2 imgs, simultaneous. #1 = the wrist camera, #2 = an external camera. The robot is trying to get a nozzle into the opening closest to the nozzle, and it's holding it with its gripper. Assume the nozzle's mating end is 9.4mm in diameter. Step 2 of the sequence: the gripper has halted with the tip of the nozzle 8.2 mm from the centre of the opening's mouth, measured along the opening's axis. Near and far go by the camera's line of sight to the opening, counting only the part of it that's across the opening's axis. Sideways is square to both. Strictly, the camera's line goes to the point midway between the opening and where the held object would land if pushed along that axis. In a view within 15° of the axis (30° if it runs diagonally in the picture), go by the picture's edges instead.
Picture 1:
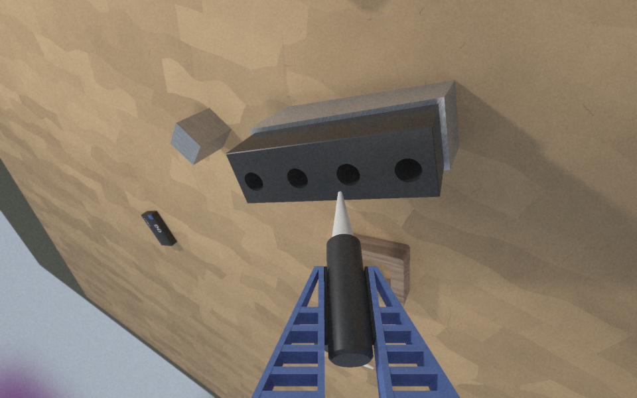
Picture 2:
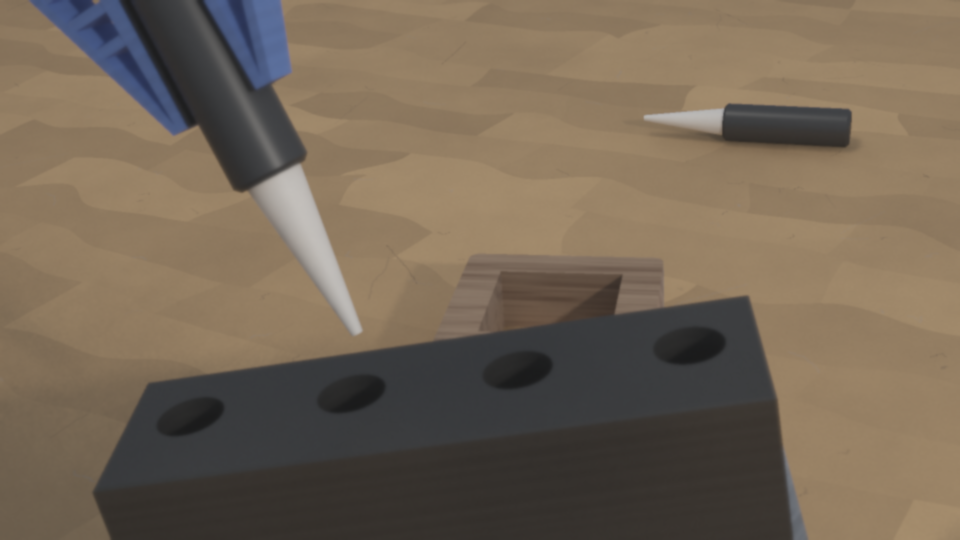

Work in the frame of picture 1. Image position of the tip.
(340, 192)

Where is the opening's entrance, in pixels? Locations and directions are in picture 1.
(348, 175)

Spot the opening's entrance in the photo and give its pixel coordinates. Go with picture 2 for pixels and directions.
(351, 393)

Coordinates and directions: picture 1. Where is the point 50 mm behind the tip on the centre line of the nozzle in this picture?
(346, 294)

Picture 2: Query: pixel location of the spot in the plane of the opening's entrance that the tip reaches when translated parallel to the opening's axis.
(368, 376)

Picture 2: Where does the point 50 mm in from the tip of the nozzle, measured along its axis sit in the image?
(207, 53)

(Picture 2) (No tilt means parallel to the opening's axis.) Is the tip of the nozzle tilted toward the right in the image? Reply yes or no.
yes

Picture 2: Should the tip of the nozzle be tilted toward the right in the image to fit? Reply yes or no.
no

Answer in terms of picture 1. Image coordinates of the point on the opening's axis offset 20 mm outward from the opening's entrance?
(333, 197)

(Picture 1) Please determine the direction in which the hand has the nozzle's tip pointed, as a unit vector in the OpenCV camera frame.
[0.00, -0.69, 0.72]

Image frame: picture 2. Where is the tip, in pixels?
(357, 333)

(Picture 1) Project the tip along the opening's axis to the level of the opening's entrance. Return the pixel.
(345, 183)

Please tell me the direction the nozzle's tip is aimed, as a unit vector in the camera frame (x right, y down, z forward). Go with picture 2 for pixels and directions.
[0.45, 0.88, 0.13]

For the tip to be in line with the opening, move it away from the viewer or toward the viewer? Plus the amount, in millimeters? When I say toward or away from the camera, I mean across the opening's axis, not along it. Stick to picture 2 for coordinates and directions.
toward, 3.8 mm

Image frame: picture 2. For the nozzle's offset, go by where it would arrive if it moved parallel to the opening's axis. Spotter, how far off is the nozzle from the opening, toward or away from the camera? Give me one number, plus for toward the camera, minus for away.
-3.8 mm

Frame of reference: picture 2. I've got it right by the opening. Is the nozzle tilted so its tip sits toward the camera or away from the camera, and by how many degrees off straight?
Tip toward the camera, 20°

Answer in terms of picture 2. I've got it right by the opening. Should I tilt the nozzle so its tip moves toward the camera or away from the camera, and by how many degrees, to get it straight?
Tip away from the camera, 20°

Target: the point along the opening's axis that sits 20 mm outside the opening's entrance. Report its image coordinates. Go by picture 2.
(321, 284)

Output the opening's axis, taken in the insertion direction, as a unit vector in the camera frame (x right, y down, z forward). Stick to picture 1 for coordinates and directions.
[0.36, -0.53, 0.77]
